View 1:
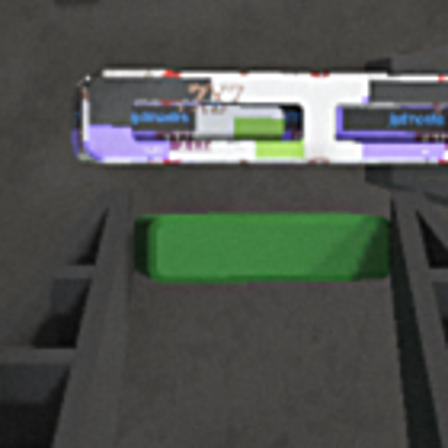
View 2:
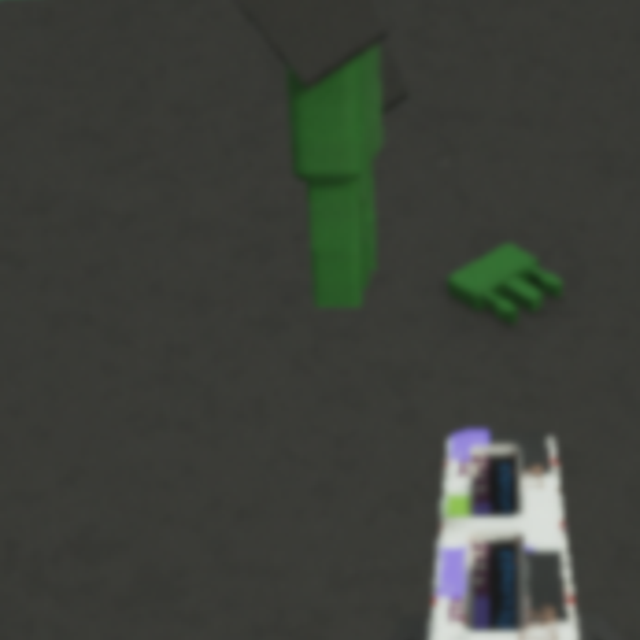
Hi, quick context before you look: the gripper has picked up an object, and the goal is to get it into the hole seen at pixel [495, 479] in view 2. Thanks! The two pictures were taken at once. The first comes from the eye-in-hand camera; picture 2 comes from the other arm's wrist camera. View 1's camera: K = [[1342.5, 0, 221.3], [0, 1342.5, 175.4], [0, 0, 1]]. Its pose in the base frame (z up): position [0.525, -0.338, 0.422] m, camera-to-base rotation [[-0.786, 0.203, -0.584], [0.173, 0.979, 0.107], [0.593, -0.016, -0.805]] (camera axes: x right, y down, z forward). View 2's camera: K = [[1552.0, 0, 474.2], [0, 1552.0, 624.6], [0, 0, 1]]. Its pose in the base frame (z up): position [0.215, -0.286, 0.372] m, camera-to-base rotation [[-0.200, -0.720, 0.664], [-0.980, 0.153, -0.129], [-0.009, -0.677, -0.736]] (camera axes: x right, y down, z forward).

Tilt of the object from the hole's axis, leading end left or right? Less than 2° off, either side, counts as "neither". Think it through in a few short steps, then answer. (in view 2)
Leading end at (347, 285)
20 mm back along its center line: (339, 136)
If it were straight, that would be at (339, 136)
The difference has a component of 0.2 px right
At about 7.4 px/mm, that's 0.2 / 7.4 = 0.0 mm
Its back end leans asin(0.0 / 20) = 0° that way
Answer: neither
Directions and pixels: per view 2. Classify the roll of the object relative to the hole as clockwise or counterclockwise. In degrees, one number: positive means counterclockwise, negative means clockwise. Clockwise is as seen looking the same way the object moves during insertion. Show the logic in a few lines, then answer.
Across its leading end, its midline runs from (324, 285) to (369, 285)
Matched to the hole, that would run from (324, 285) to (369, 285)
So it's rolled about 0°
Answer: 0
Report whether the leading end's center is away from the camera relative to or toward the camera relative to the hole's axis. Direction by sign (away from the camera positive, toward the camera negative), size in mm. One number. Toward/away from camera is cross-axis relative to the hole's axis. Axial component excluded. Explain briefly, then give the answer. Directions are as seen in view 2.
View 2: leading end at (347, 285), hole at (495, 479)
View 1: leading end at (222, 239), hole at (219, 122)
Let g be the gap along the axis, d the offset away from view 2's camera, and s the offset to the right in view 2
s ≈ -20.1 mm
In view 2 it looks 27.4 mm out along the axis: 0.95 g + 0.31 d + 0.01 s = 27.4
In view 1 it looks -3.1 mm out along the axis: 0.22 g - 0.97 d + 0.14 s = -3.1
Solving: g = 27.0 mm, d = 6.4 mm
Answer: 6.4
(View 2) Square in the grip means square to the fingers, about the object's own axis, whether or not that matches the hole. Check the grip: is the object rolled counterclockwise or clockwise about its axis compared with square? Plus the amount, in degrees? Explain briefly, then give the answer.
Across its leading end, its midline runs from (324, 285) to (369, 285)
Square in the fingers, that would run from (324, 285) to (369, 285)
So it's rolled about 0°
Answer: 0°
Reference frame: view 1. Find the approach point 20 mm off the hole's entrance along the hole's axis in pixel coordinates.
(244, 117)
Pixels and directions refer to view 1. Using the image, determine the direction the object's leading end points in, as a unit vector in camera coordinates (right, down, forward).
[-0.21, 0.00, 0.98]
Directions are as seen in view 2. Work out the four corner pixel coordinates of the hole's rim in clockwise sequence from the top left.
(470, 446), (520, 445), (523, 516), (466, 517)
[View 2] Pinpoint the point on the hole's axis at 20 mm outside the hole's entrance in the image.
(493, 341)
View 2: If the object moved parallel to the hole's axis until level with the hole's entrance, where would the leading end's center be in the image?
(356, 469)
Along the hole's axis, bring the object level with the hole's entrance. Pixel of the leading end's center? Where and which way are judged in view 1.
(191, 232)
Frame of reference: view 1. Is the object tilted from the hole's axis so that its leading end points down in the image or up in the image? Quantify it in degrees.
0°
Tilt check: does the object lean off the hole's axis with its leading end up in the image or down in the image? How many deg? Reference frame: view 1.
0°
